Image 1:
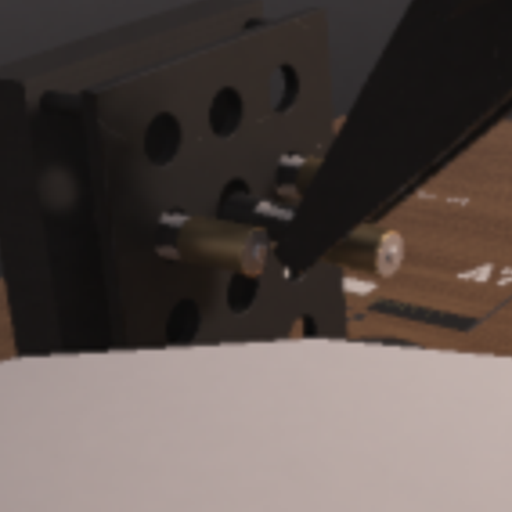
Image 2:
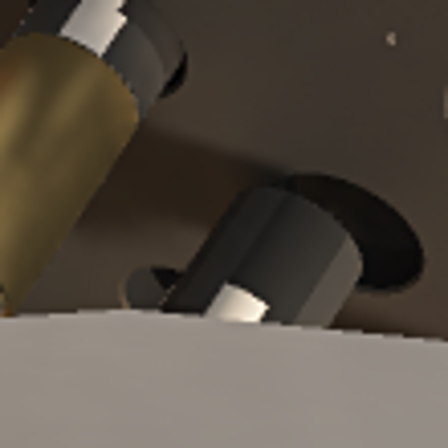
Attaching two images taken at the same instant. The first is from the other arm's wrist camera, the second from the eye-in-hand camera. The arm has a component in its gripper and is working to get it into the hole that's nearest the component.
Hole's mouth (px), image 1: (234, 203)
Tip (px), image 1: (234, 214)
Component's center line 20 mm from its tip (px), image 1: (302, 232)
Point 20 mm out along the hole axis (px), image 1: (304, 216)
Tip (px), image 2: (297, 235)
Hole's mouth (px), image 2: (342, 235)
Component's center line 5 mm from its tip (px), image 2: (264, 286)
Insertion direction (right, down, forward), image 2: [0.46, -0.71, 0.53]
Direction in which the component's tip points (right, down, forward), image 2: [0.50, -0.70, 0.50]
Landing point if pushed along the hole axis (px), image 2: (305, 221)
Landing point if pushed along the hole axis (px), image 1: (229, 213)

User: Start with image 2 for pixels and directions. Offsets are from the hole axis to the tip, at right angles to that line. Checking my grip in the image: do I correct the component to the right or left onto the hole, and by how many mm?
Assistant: Right, 2.8 mm

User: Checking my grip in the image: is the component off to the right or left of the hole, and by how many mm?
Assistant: Left, 2.8 mm

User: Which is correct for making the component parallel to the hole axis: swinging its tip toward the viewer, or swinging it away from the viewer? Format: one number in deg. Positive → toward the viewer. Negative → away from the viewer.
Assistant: -1.6

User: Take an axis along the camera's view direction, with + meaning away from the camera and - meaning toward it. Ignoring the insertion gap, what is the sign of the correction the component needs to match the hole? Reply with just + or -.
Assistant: -

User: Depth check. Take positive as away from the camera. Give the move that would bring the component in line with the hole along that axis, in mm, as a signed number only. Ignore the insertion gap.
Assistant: -0.8

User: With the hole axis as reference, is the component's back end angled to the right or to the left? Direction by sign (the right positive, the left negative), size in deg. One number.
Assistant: -2.7
